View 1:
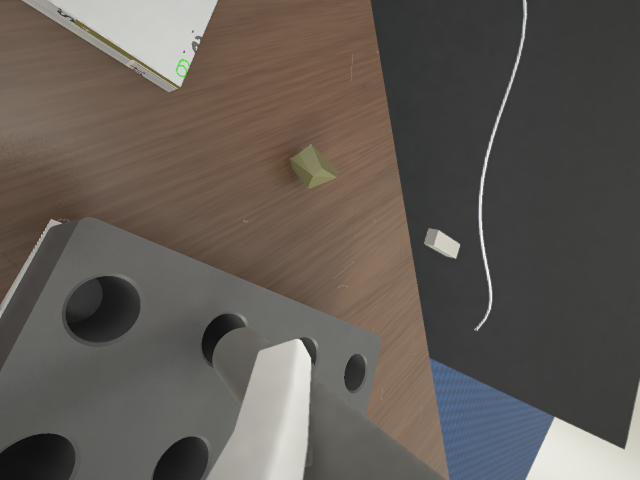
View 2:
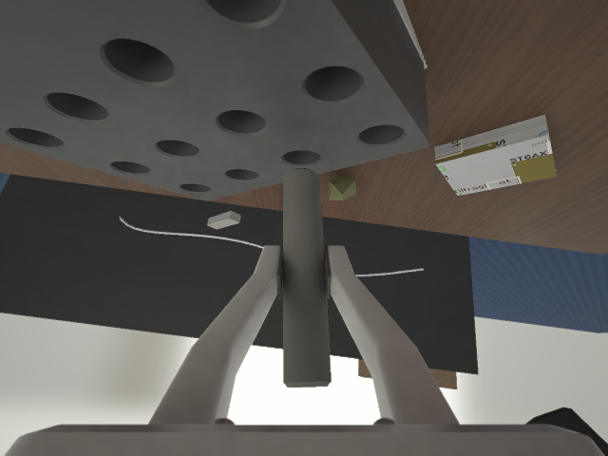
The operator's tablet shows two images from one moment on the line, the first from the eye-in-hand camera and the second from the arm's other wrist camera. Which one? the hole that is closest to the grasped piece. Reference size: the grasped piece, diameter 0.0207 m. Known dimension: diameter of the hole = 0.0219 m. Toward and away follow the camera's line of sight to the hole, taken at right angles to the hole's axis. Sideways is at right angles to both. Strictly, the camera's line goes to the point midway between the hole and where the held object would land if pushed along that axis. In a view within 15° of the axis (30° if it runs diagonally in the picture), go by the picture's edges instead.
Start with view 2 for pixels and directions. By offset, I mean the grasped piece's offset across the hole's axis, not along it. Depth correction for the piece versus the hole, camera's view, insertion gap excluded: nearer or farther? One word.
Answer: farther
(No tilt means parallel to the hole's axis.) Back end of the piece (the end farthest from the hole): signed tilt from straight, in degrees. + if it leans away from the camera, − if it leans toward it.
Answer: -15°
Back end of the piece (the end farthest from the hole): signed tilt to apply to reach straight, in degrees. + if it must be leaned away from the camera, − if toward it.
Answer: 15°
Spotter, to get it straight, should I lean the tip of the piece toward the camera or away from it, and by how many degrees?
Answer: Toward the camera, 15°
